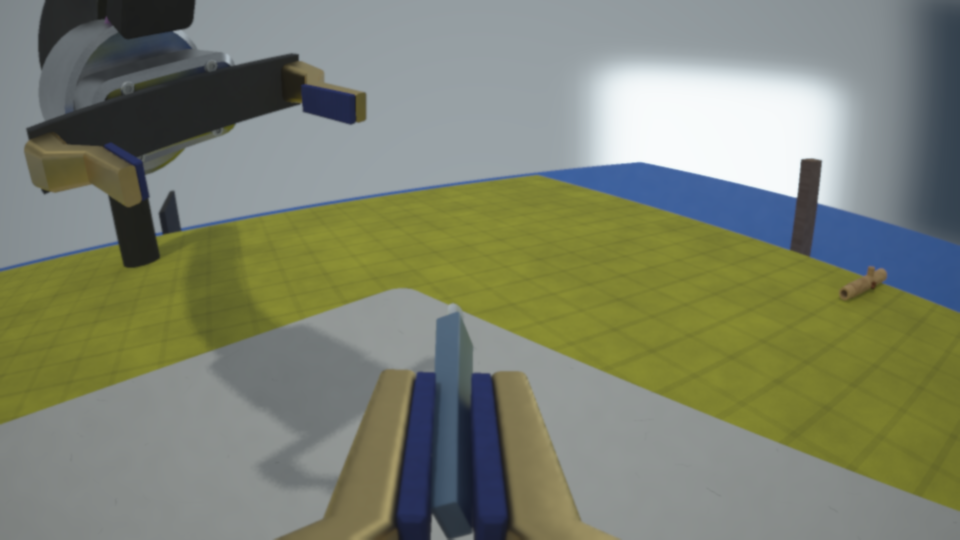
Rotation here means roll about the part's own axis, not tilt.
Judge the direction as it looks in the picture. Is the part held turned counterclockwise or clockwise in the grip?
counterclockwise
